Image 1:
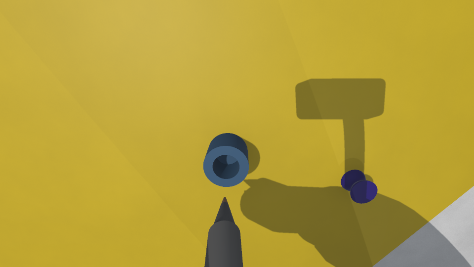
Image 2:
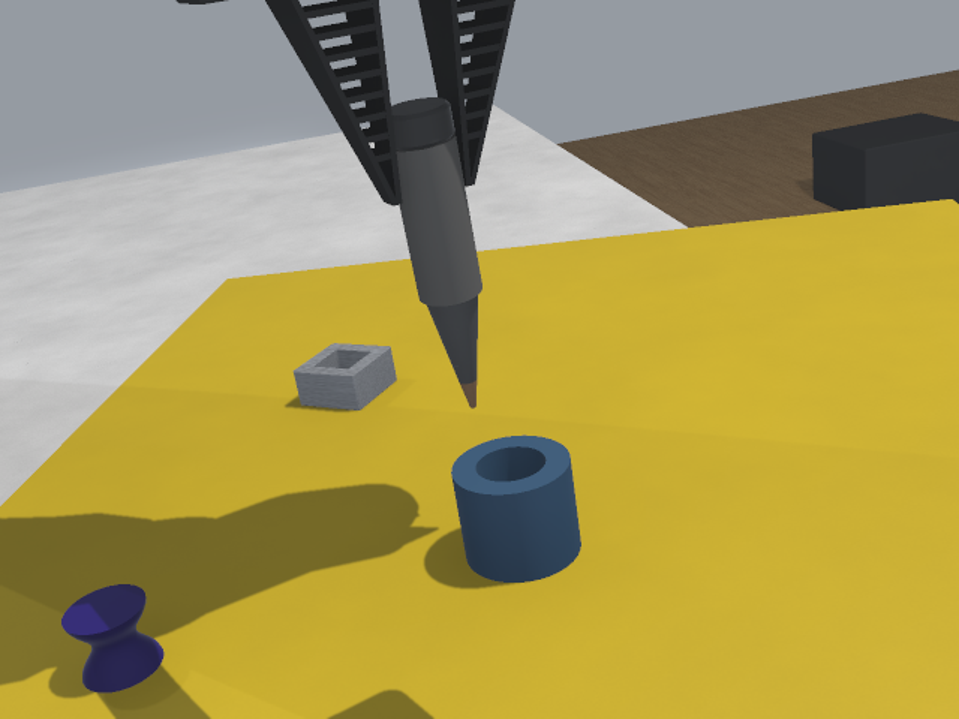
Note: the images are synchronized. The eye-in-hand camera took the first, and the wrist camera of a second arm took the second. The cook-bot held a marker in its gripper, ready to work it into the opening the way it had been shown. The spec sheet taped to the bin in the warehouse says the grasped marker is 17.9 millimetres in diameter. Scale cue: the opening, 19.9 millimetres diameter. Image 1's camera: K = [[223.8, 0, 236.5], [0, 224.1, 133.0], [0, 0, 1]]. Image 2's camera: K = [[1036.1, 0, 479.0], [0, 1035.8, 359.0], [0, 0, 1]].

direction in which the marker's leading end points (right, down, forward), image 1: [-0.05, -0.27, 0.96]
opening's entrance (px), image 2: (510, 463)
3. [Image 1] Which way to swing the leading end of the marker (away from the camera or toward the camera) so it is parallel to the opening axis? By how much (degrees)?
toward, 4 degrees
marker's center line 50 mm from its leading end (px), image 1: (224, 252)
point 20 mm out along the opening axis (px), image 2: (500, 399)
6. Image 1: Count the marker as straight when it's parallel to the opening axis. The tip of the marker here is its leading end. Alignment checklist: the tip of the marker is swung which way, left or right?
left
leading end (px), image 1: (224, 198)
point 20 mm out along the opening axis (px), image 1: (224, 181)
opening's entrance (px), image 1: (226, 167)
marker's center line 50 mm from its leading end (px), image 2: (442, 248)
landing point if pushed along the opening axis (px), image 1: (225, 189)
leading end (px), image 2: (473, 406)
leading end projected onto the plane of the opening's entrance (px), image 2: (478, 440)
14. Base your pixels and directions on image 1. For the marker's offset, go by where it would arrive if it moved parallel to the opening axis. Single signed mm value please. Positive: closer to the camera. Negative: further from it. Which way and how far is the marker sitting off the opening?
-19
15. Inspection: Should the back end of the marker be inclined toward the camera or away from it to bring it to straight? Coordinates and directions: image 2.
The back end should be inclined 5° away from the camera.
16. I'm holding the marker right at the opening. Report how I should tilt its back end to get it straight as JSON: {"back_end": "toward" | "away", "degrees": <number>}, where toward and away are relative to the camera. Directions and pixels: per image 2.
{"back_end": "away", "degrees": 5}
